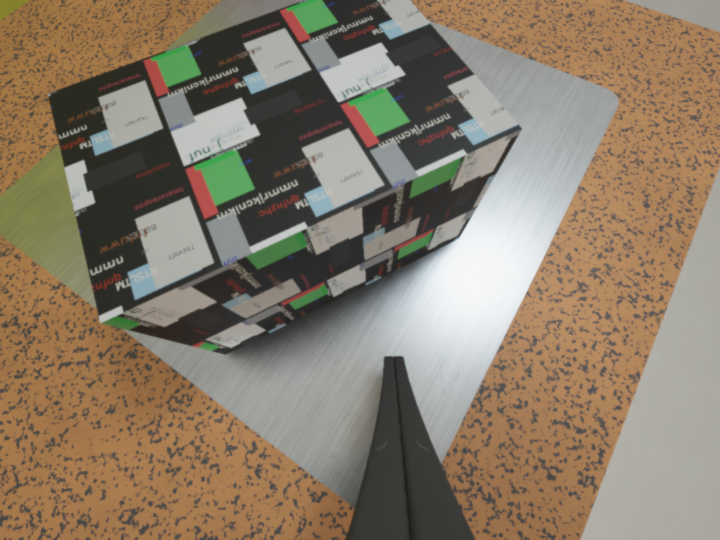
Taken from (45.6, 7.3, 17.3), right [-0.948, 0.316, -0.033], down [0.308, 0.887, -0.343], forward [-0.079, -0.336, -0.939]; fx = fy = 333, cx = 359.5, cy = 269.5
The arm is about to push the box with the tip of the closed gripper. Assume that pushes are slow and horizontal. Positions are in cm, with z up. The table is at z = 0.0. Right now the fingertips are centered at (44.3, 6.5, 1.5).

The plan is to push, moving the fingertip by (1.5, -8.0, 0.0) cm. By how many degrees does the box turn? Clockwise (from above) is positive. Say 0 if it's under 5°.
0

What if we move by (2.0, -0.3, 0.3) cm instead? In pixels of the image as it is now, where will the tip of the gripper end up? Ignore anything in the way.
(350, 371)

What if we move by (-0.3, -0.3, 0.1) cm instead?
(397, 354)

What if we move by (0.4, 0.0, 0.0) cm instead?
(384, 366)
